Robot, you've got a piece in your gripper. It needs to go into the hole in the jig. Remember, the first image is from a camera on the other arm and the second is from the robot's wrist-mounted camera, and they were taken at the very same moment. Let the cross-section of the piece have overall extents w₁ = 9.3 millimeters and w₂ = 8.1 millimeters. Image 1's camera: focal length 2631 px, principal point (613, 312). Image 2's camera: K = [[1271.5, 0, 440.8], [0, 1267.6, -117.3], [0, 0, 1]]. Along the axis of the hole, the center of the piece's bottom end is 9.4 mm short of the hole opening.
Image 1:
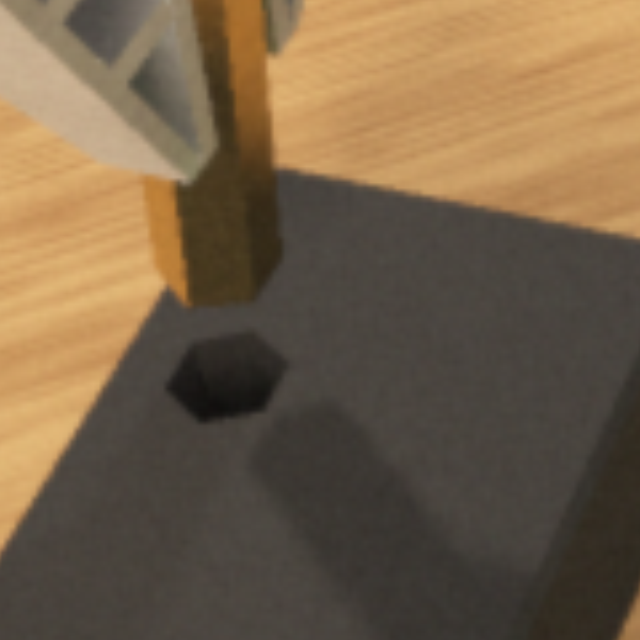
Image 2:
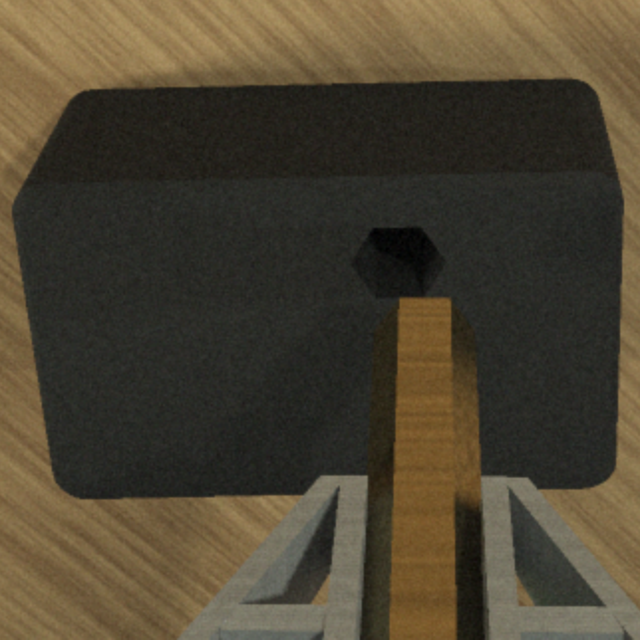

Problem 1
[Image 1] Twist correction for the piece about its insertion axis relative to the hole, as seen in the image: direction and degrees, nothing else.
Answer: counterclockwise 2°
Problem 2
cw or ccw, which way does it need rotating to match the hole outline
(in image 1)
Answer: ccw
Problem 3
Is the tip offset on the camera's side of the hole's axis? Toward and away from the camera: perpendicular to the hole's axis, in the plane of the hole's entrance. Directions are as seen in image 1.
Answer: No
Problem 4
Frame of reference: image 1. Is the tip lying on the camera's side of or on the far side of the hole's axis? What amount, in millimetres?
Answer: 2 mm to the far side
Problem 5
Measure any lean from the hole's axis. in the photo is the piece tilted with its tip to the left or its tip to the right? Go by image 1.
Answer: left
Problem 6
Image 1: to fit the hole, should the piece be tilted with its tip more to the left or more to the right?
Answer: right
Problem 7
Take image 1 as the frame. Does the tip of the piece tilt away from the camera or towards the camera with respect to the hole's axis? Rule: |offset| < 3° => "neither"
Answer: Away
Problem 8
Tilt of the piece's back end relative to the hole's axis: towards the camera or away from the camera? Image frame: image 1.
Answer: Towards
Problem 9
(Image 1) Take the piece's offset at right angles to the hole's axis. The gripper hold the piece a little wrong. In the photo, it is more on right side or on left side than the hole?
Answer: Right side
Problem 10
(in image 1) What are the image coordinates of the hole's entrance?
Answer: (227, 376)
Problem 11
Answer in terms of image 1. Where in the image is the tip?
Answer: (219, 268)
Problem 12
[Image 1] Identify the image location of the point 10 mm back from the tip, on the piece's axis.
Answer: (209, 178)
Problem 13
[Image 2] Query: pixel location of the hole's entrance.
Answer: (398, 263)
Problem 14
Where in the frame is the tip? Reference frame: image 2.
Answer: (424, 325)
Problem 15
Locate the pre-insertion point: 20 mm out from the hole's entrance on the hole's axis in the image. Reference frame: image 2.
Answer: (391, 407)
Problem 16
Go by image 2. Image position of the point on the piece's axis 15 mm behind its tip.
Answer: (423, 466)
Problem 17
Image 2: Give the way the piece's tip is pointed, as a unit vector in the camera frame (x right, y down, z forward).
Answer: [-0.01, -0.47, 0.89]
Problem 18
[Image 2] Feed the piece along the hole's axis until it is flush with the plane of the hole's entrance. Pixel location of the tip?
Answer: (425, 264)
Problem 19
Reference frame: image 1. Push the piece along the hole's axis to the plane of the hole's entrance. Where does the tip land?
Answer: (244, 350)
